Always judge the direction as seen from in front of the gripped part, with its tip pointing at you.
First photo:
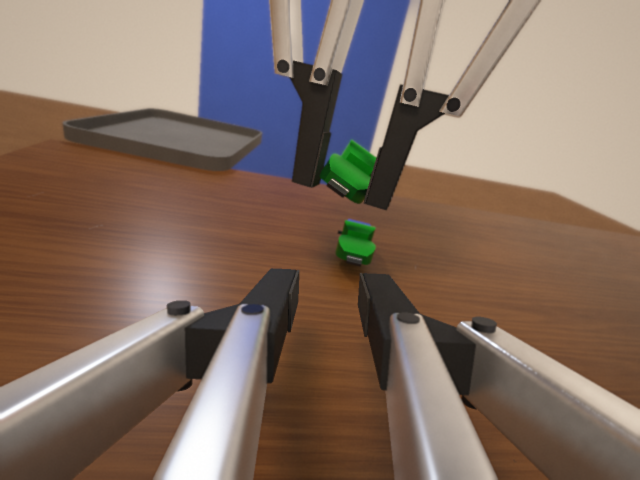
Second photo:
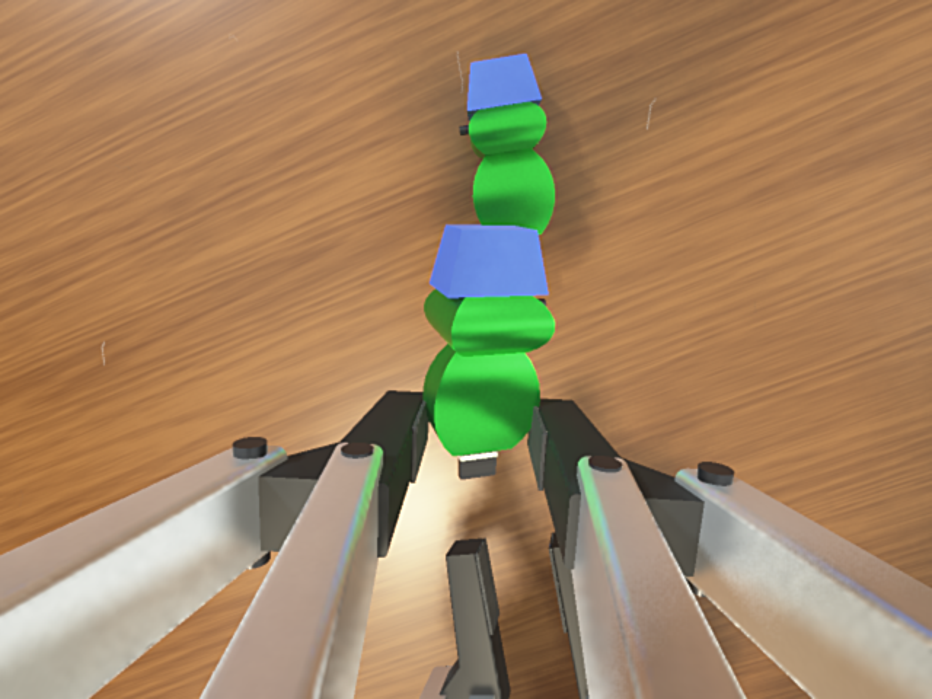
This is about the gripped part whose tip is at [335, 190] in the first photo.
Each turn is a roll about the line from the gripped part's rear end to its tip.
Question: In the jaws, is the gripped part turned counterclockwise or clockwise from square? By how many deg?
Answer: 20° clockwise
